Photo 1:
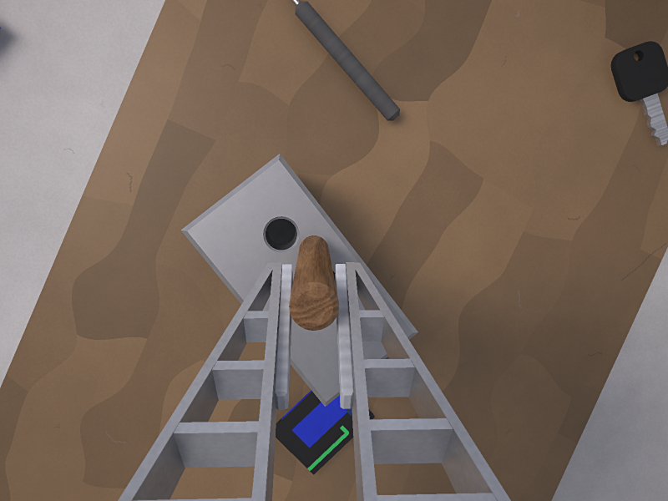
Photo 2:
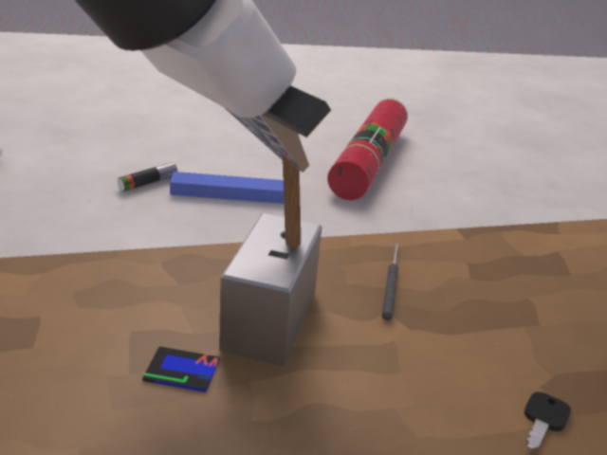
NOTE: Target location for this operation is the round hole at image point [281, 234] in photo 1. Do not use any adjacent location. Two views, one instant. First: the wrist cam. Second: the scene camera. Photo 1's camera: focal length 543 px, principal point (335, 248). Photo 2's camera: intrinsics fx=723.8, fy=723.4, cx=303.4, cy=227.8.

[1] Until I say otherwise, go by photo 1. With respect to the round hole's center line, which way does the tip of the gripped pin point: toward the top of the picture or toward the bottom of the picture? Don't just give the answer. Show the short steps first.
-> Tip at (313, 249)
50 mm back along its center line: (314, 288)
If it were straight, that would be at (328, 268)
The difference has a component of 19.9 px toward the bottom of the picture
At about 5.22 px/mm, that's 19.9 / 5.22 = 3.8 mm
Its tail end leans asin(3.8 / 50) = 4° that way, so its tip points toward the top of the picture
Answer: Up
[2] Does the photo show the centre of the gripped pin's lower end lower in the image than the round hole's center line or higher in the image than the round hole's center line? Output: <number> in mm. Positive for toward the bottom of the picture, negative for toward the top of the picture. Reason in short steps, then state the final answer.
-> Tip at (313, 249), round hole at (281, 234)
Gap along the axis ≈ 0.4 mm
Pushed straight in, it lands at (313, 249)
Its miss has a component of 15.1 px toward the bottom of the picture
Scale that way ≈ 3.55 px/mm
Offset = 15.1 / 3.55 = 4.3 mm
Answer: 4.3
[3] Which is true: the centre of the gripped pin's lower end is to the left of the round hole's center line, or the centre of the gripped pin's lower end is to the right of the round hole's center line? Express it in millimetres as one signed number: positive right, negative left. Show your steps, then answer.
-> Tip at (313, 249), round hole at (281, 234)
Gap along the axis ≈ 0.4 mm
Pushed straight in, it lands at (313, 249)
Its miss has a component of 32.5 px right
Scale that way ≈ 3.56 px/mm
Offset = 32.5 / 3.56 = 9.1 mm
Answer: 9.1
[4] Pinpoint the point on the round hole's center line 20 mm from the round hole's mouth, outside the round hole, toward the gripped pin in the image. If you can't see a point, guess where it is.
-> (280, 238)
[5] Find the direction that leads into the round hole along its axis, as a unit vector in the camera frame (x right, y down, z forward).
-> [-0.09, -0.07, 0.99]
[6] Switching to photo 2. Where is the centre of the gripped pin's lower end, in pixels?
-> (293, 244)
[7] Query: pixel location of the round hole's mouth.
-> (289, 235)
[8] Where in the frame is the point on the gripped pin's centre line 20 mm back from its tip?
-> (292, 211)
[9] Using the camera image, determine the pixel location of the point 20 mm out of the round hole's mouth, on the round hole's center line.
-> (291, 202)
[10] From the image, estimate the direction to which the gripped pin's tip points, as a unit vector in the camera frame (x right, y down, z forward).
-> [0.02, 0.85, 0.52]
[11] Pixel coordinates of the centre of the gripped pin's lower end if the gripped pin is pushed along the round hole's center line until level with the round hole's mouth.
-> (293, 245)
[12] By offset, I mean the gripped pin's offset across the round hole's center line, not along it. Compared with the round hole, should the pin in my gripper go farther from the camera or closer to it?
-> It should go farther from the camera.
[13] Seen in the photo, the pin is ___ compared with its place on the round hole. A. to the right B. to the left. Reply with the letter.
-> A
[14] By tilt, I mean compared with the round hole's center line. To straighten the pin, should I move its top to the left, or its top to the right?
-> Top to the right
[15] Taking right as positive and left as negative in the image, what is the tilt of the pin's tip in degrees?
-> 5°
